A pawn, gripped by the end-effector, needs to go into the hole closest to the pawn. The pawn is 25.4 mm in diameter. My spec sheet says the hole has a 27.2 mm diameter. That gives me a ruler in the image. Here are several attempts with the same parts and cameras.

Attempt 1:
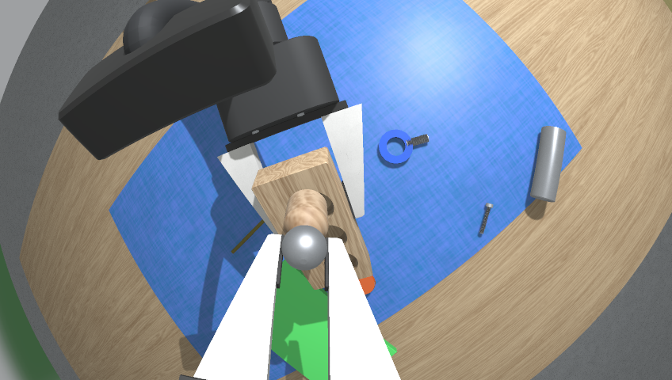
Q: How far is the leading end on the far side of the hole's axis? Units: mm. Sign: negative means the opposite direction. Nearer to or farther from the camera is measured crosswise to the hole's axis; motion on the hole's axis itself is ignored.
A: -6.2
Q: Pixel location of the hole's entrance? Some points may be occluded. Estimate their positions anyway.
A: (313, 208)

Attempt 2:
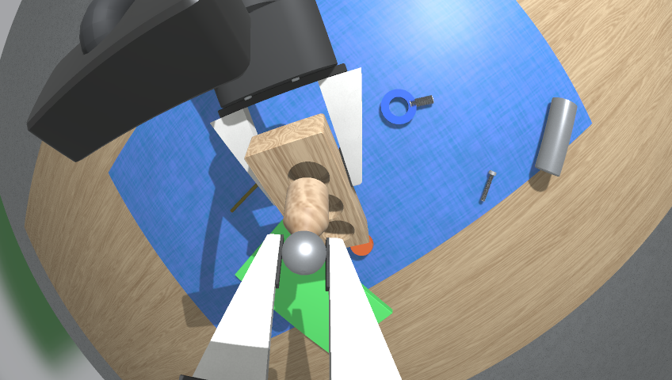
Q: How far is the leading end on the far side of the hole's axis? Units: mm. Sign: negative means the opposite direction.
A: 0.0
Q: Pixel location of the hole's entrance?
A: (308, 178)
